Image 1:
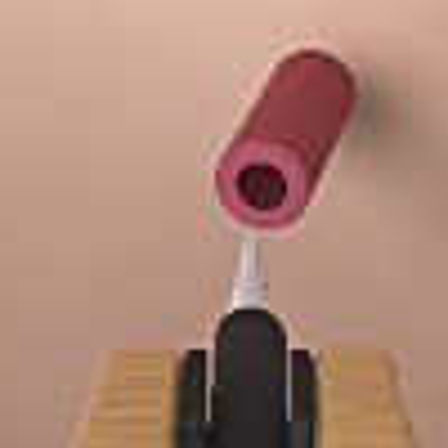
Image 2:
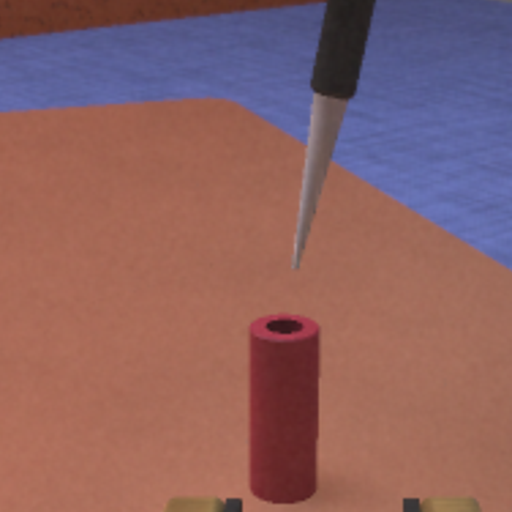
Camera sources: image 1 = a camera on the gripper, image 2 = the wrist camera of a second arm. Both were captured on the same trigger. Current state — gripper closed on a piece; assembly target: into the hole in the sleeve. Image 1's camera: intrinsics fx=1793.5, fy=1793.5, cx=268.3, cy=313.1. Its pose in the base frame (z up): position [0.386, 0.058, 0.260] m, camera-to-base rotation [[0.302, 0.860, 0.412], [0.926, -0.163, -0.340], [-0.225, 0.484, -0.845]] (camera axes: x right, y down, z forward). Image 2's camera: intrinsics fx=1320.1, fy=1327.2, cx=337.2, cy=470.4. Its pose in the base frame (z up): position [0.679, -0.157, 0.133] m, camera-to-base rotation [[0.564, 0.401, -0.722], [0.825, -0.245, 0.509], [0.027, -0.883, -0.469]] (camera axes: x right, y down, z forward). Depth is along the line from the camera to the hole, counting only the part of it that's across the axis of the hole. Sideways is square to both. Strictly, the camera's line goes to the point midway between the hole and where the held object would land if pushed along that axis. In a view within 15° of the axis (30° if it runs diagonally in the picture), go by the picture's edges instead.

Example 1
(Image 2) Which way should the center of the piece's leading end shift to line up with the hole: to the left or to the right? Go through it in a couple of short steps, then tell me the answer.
Tip at (295, 268), hole at (284, 326)
Gap along the axis ≈ 12.1 mm
Pushed straight in, it lands at (294, 328)
Its miss has a component of 9.5 px to the right
Scale that way ≈ 5.1 px/mm
Offset = 9.5 / 5.1 = 1.9 mm
So: left
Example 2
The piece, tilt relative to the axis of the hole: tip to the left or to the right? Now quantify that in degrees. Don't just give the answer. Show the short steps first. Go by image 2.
Tip at (295, 268)
30 mm back along its center line: (328, 109)
If it were straight, that would be at (297, 109)
The difference has a component of 31.8 px to the right
At about 5.48 px/mm, that's 31.8 / 5.48 = 5.8 mm
Its rear end leans asin(5.8 / 30) = 11° that way, so its tip points to the left
So: left, 11 degrees
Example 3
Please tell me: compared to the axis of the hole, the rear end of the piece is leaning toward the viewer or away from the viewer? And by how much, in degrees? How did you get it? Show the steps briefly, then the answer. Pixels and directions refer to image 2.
If it were straight, the piece would be seen about 71° from end-on
It's seen about 79° from end-on
Its rear end leans 79 - 71 = 8° away from the viewer, so its tip points toward the viewer
So: away, 8 degrees
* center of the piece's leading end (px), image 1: (252, 234)
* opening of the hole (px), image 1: (261, 186)
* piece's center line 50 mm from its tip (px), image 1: (249, 402)
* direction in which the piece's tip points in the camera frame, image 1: [0.00, -0.42, 0.91]
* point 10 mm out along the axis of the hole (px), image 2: (285, 277)
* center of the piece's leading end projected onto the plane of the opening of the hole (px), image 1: (272, 196)
